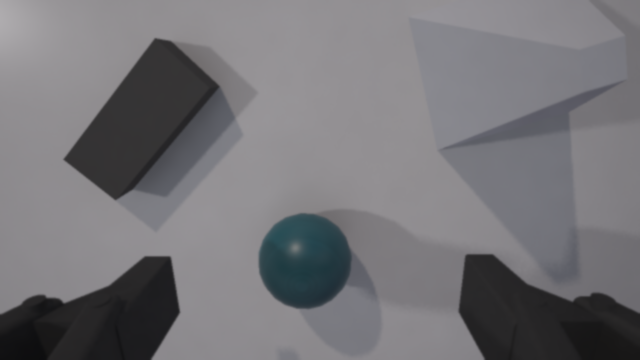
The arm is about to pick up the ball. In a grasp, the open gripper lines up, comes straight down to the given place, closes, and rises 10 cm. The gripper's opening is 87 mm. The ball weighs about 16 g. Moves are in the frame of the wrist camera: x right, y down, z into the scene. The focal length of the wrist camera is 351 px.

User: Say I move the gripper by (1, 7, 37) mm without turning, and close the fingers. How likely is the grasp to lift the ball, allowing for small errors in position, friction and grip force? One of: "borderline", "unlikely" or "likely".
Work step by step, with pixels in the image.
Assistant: Open fingertips: (215, 276) and (426, 275)
Their height above the table: 15 mm
Way in: clear.
The fingers overlap it by 21 mm from their tips.
Width at the pads: 35 mm
Once gripped, the pads press on it head-on.
Weight: about 16 g
Center of mass: (305, 259), 9 mm horizontally from the middle of where it's gripped
The pads can hold that.
Answer: likely

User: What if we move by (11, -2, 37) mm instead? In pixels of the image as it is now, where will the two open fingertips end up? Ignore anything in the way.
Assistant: (239, 252) and (452, 251)

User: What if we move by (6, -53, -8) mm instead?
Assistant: (184, 107) and (492, 102)

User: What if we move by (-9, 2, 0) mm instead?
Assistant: (147, 291) and (432, 290)

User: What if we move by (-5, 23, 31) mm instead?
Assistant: (195, 319) and (416, 319)

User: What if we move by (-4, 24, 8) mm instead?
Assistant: (174, 351) and (438, 351)

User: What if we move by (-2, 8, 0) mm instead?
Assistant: (168, 311) and (454, 311)

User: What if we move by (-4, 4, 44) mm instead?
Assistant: (208, 265) and (411, 264)

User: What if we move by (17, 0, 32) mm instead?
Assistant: (250, 261) and (471, 260)
